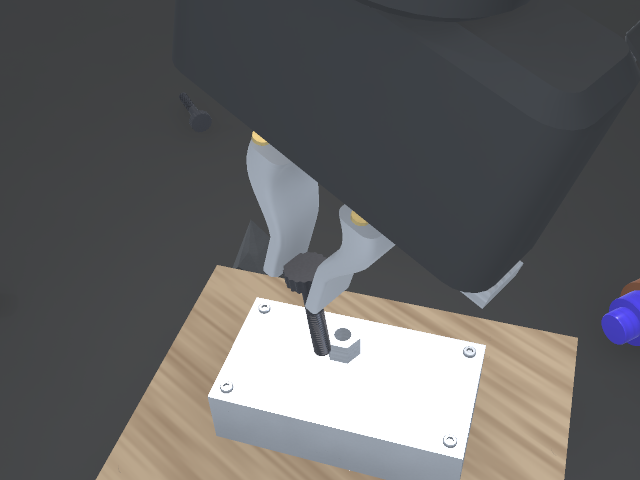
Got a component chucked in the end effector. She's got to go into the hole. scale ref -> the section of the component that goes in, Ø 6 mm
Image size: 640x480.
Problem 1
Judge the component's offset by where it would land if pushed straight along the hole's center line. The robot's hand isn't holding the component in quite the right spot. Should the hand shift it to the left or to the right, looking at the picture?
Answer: It should shift it to the right.
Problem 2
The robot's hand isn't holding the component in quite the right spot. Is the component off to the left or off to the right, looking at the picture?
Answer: It's off to the left.
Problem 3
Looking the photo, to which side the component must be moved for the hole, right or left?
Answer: Right
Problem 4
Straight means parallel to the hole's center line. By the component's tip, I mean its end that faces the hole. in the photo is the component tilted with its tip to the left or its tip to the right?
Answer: right
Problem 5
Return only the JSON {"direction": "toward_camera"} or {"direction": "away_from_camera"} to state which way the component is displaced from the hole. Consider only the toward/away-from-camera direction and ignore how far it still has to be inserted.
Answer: {"direction": "toward_camera"}
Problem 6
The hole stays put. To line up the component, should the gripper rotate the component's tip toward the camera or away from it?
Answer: Rotate the tip 5.0° away from the camera.
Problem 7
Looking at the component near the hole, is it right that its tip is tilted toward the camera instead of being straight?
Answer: Yes
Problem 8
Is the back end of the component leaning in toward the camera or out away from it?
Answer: away
